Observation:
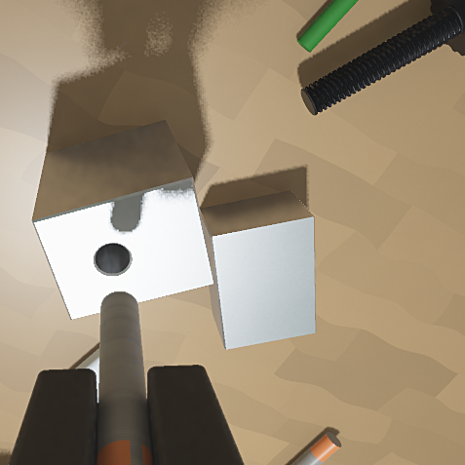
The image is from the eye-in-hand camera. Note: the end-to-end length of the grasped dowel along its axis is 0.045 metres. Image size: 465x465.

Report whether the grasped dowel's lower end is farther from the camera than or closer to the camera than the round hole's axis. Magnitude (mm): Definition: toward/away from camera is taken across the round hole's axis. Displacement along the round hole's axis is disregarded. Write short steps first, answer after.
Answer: Tip at (119, 307), round hole at (112, 259)
Gap along the axis ≈ 19.1 mm
Pushed straight in, it lands at (114, 256)
Its miss has a component of 3.5 px closer to the camera
Scale that way ≈ 3.98 px/mm
Offset = 3.5 / 3.98 = 0.9 mm
Final answer: closer, 0.9 mm
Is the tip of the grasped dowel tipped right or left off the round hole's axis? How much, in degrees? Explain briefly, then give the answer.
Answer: Tip at (119, 307)
30 mm back along its center line: (123, 428)
If it were straight, that would be at (131, 435)
The difference has a component of 7.2 px left
At about 7.38 px/mm, that's 7.2 / 7.38 = 1.0 mm
Its tail end leans asin(1.0 / 30) = 2° that way, so its tip points right
Final answer: right, 2 degrees
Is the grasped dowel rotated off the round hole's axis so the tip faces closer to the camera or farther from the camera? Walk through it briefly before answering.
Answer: Tip at (119, 307)
30 mm back along its center line: (123, 428)
If it were straight, that would be at (131, 435)
The difference has a component of 6.9 px closer to the camera
At about 5.19 px/mm, that's 6.9 / 5.19 = 1.3 mm
Its tail end leans asin(1.3 / 30) = 2° that way, so its tip points farther from the camera
Final answer: farther
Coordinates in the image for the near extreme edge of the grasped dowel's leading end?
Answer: (118, 291)
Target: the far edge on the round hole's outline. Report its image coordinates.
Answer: (114, 274)
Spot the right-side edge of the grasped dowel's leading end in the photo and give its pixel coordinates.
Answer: (138, 305)
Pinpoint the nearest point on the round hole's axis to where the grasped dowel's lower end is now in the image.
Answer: (117, 311)
